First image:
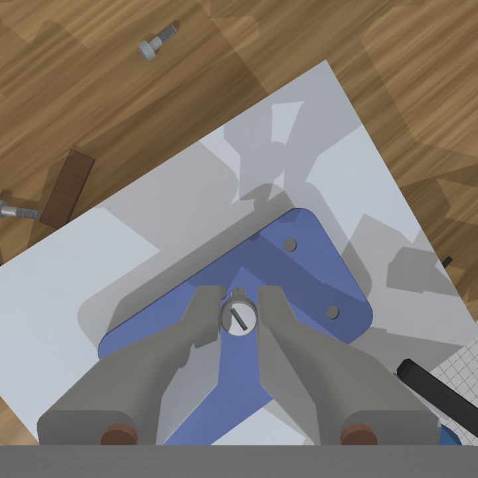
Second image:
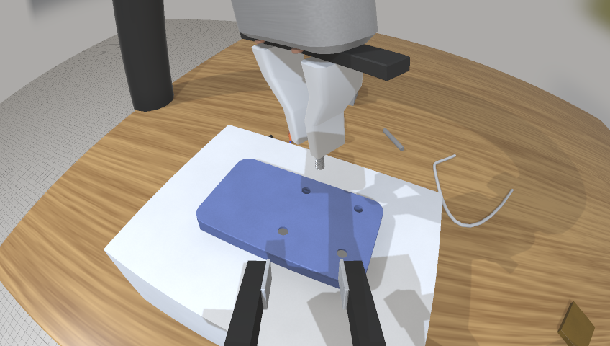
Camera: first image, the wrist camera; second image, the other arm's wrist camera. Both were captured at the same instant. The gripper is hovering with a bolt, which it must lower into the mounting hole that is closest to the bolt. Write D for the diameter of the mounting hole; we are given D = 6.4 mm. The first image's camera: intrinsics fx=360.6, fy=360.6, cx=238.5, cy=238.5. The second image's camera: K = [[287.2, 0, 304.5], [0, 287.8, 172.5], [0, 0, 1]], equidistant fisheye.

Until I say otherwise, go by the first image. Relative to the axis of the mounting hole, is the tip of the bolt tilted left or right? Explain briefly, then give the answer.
Tip at (238, 294)
20 mm back along its center line: (238, 312)
If it were straight, that would be at (248, 308)
The difference has a component of 9.4 px left
At about 3.1 px/mm, that's 9.4 / 3.1 = 3.0 mm
Its rear end leans asin(3.0 / 20) = 9° that way, so its tip points right
=> right
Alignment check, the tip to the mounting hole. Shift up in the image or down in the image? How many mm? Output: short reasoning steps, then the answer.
Tip at (238, 294), mounting hole at (219, 293)
Gap along the axis ≈ 23.2 mm
Pushed straight in, it lands at (230, 282)
Its miss has a component of 10.1 px up in the image
Scale that way ≈ 2.27 px/mm
Offset = 10.1 / 2.27 = 4.4 mm
=> 4.4 mm down
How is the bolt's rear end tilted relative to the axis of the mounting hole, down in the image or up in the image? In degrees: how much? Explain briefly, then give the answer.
Tip at (238, 294)
20 mm back along its center line: (238, 312)
If it were straight, that would be at (248, 308)
The difference has a component of 4.1 px down in the image
At about 3.09 px/mm, that's 4.1 / 3.09 = 1.3 mm
Its rear end leans asin(1.3 / 20) = 4° that way, so its tip points up in the image
=> 4 deg down
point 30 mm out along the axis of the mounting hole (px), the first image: (227, 311)
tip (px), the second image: (319, 167)
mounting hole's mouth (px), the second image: (306, 190)
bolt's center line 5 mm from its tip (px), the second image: (319, 160)
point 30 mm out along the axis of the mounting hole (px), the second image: (310, 156)
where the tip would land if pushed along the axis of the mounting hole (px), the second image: (315, 192)
